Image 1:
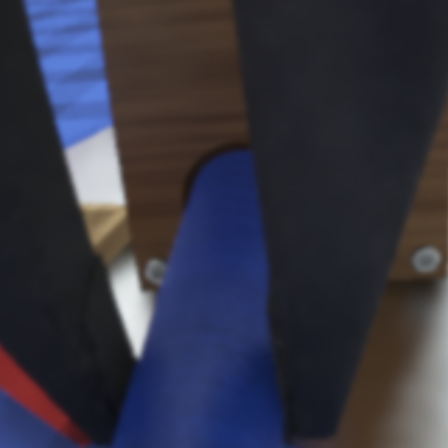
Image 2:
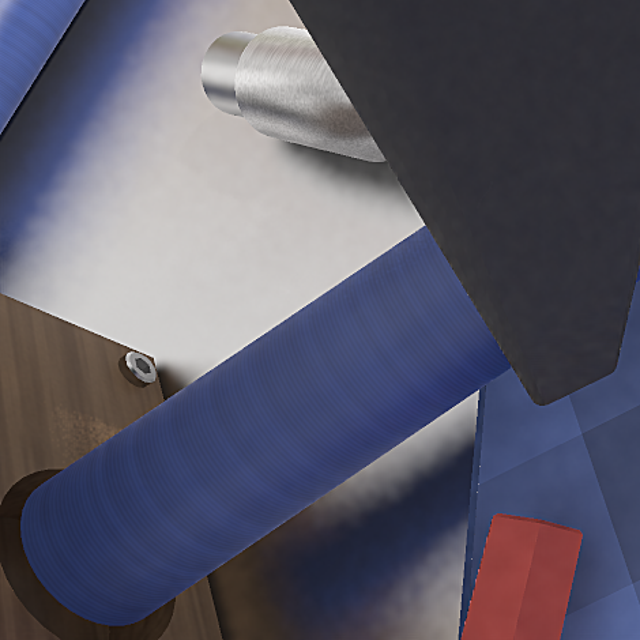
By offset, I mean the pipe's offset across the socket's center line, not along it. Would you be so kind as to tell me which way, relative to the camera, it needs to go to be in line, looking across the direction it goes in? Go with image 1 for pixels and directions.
Away from the camera

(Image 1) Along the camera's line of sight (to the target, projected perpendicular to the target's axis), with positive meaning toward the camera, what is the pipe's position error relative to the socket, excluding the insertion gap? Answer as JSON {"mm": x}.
{"mm": 1}

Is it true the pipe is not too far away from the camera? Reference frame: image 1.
Yes
